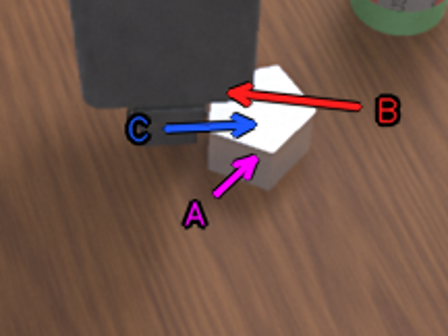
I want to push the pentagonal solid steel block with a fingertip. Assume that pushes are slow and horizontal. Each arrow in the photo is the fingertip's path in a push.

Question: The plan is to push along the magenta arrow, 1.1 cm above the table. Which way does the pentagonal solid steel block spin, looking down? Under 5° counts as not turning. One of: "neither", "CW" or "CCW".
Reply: CCW
